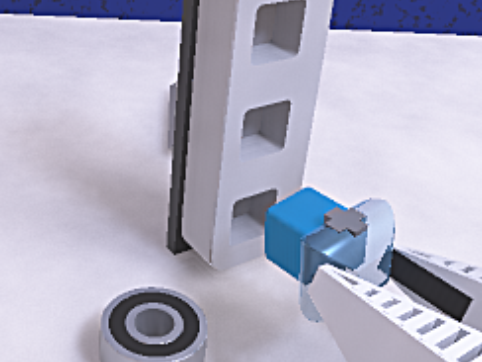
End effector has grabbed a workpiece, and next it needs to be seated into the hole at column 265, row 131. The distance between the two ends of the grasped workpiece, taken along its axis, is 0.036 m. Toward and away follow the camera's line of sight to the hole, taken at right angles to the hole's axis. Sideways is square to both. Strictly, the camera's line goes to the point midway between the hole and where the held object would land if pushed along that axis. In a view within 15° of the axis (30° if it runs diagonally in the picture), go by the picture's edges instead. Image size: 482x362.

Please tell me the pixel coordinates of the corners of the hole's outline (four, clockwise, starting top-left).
(244, 110), (291, 98), (283, 150), (238, 163)
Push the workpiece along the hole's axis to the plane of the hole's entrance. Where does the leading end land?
(233, 179)
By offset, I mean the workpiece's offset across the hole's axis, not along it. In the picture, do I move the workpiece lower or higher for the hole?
Move it higher in the picture.
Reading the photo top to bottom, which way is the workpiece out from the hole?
Toward the bottom
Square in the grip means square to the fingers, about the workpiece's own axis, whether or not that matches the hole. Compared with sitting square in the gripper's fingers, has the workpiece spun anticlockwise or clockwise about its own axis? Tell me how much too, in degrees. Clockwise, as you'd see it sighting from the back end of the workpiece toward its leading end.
24.1° anticlockwise
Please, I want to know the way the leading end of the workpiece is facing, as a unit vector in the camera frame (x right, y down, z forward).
[-0.59, -0.37, 0.72]
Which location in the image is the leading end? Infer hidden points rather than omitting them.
(286, 221)
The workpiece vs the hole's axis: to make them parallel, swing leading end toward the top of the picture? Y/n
yes
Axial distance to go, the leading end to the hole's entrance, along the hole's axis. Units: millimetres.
30 mm
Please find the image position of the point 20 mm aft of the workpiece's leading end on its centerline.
(332, 250)
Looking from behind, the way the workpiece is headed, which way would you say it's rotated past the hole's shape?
Counterclockwise.
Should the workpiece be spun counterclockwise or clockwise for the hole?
Clockwise
